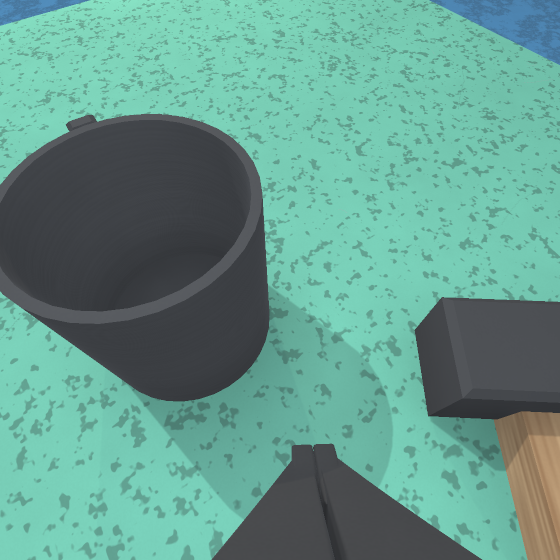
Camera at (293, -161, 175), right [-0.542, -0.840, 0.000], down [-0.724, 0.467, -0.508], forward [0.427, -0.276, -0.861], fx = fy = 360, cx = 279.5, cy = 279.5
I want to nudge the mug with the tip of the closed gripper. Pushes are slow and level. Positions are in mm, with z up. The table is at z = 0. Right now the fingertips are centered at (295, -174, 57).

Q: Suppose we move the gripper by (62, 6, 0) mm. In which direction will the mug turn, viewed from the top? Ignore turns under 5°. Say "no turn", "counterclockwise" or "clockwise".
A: no turn

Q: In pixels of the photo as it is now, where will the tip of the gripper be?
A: (200, 306)
